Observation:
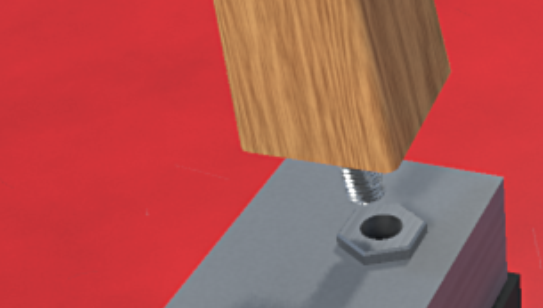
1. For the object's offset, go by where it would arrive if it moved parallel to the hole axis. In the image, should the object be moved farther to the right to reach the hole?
Yes
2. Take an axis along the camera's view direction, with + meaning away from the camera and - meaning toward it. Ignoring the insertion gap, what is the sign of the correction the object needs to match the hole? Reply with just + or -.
-
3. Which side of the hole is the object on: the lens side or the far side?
the far side
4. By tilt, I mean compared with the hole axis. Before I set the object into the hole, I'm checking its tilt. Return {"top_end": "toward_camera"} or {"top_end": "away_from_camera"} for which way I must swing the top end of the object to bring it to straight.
{"top_end": "away_from_camera"}
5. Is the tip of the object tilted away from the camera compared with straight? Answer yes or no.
yes
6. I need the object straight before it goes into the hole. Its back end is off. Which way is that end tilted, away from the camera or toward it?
Toward the camera.
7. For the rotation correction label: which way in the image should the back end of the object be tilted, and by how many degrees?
Right, 5°
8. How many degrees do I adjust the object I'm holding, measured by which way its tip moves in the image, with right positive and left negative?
-5°
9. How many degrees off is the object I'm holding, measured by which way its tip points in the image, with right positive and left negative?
5°
